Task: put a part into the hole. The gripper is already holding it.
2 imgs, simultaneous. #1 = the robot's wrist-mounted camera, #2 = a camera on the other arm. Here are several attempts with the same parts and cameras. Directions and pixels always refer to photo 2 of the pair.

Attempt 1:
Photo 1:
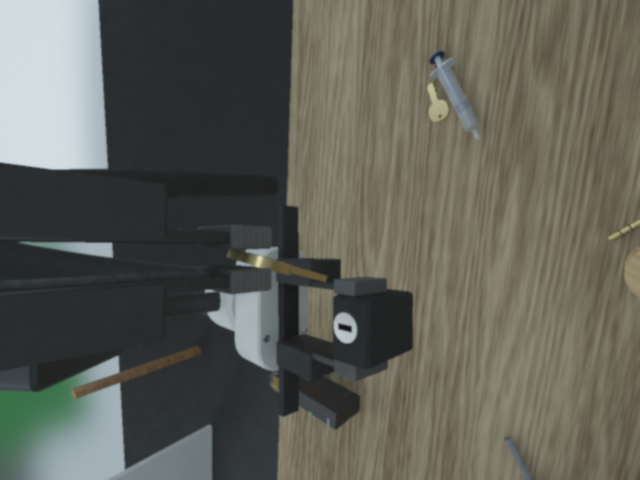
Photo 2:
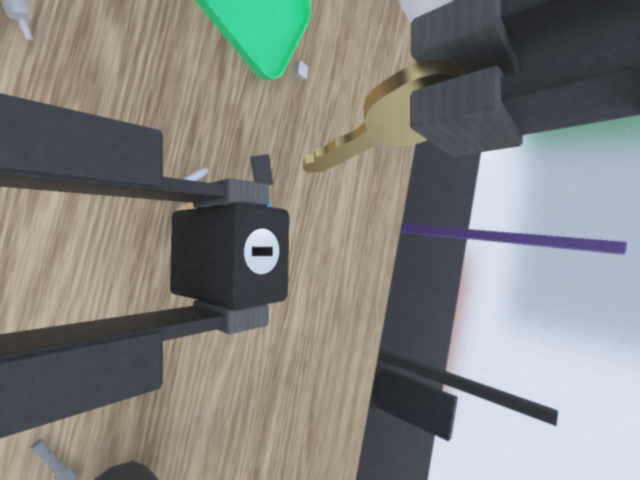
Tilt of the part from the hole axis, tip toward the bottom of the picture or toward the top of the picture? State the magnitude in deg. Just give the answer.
Down, 14.1°

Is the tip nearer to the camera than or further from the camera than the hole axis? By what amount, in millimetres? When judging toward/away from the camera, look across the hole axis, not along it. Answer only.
Further, 5.0 mm

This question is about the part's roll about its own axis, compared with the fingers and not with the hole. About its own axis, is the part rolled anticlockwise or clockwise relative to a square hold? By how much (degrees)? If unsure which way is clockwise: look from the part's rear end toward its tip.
Clockwise, 8.1°

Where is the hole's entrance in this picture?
[262, 251]

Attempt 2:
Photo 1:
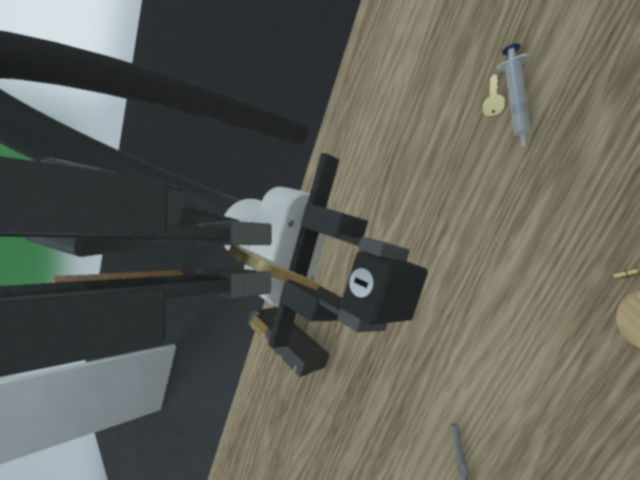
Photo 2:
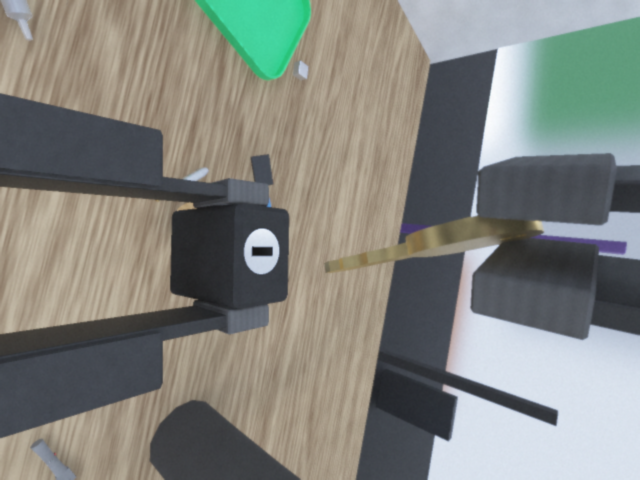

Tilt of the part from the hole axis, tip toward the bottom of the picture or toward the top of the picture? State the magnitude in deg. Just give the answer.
Down, 13.1°

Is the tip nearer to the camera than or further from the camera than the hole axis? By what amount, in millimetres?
Nearer, 2.7 mm

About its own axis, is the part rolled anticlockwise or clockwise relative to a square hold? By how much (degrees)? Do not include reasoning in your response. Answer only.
Clockwise, 18.2°

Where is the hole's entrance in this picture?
[262, 251]

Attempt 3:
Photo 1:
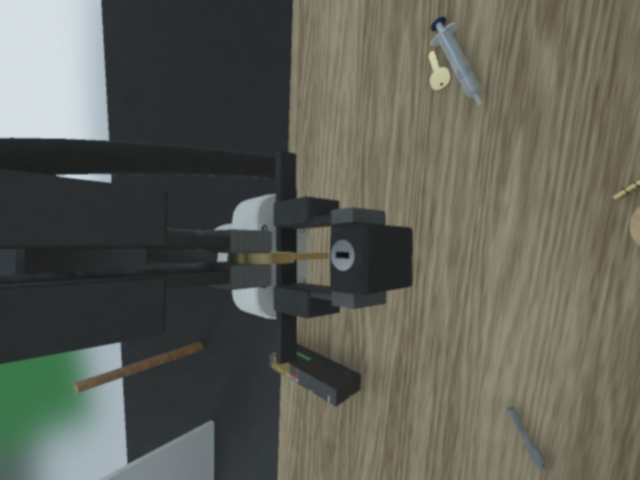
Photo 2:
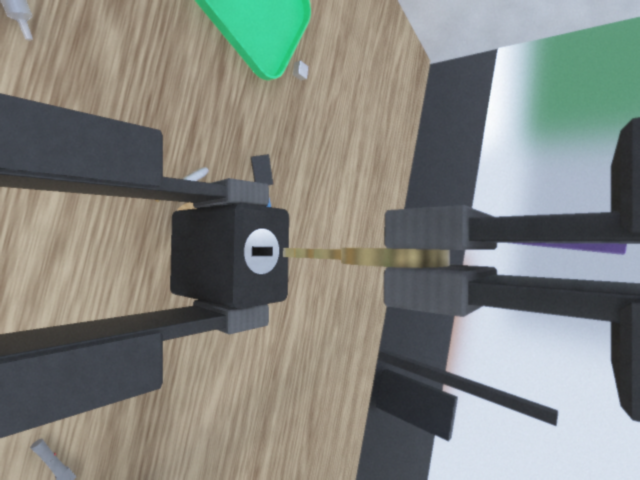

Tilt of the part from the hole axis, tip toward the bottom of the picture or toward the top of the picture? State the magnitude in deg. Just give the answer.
0.0°

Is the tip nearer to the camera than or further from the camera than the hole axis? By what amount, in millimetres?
0.0 mm

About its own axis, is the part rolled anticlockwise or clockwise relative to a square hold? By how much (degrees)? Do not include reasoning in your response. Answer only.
0.0°

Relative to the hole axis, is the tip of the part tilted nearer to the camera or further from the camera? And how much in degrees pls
0.0°

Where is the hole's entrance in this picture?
[262, 251]

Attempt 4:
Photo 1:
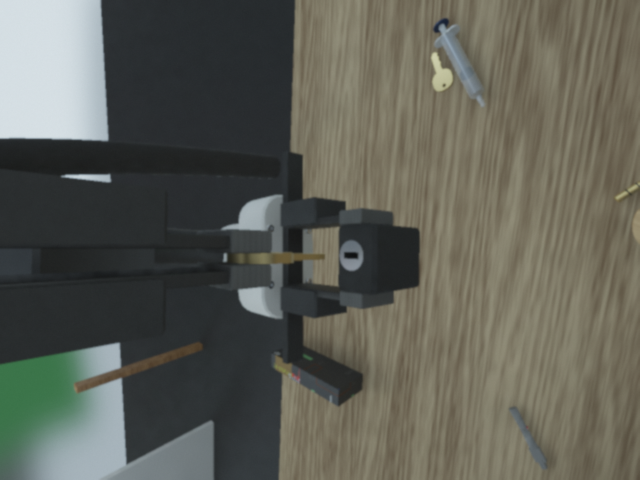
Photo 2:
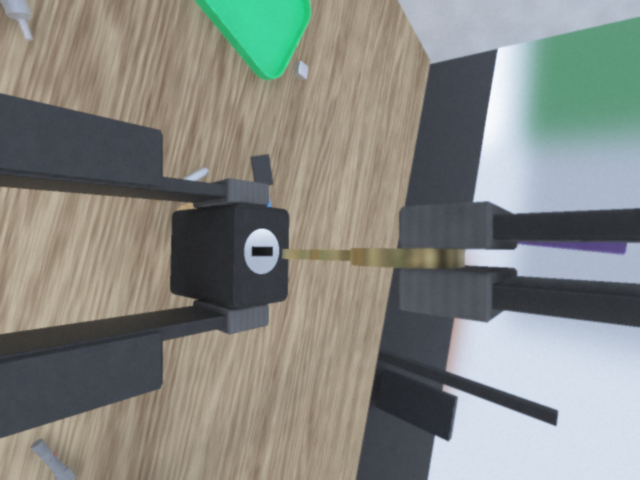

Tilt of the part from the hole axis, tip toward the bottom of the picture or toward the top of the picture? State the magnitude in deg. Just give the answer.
Down, 0.7°

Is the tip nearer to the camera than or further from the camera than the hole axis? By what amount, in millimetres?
Nearer, 4.3 mm

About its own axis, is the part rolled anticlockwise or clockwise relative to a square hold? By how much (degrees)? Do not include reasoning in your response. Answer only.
0.0°

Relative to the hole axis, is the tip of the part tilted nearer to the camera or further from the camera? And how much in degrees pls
Nearer, 3.5°

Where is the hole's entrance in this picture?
[262, 251]
